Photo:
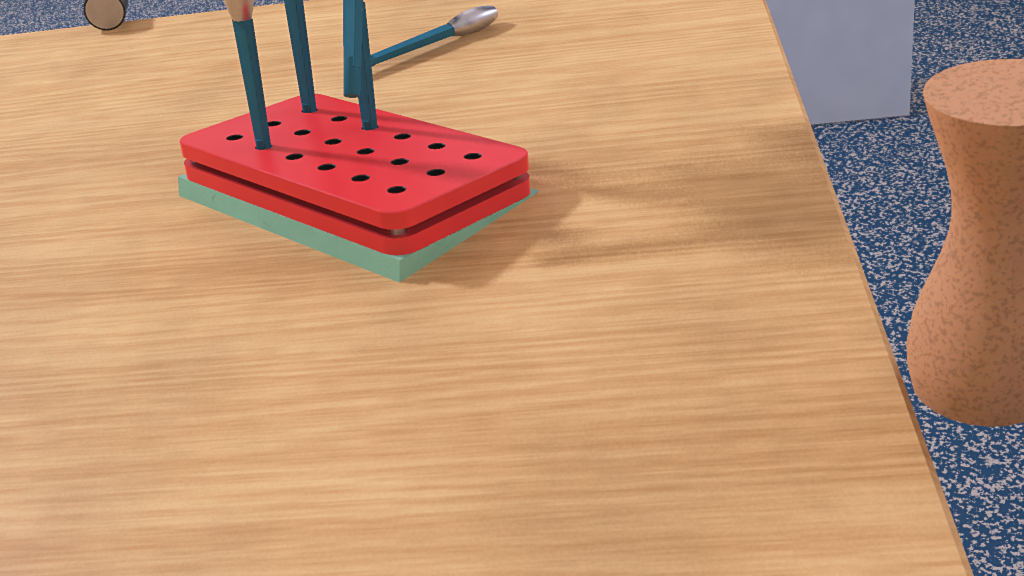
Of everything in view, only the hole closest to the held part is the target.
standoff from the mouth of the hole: 28.5 mm
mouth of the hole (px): [360, 178]
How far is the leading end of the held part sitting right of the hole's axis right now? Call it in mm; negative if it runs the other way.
+0.5
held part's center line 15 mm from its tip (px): [352, 48]
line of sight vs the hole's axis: 68.7°
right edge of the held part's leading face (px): [360, 96]
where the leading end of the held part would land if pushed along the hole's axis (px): [362, 180]
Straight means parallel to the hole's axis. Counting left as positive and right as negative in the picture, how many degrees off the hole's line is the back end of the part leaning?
-8.0°
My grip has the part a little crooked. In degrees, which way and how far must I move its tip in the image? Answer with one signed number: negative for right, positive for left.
-8.0°
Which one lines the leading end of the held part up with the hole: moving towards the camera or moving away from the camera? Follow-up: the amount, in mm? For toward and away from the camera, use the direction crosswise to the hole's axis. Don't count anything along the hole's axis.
2.7 mm away
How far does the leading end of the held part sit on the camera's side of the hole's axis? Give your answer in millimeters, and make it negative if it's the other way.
+2.7
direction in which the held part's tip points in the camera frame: [0.00, 1.00, -0.09]
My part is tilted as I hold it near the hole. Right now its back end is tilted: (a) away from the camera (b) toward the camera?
a
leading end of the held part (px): [351, 95]
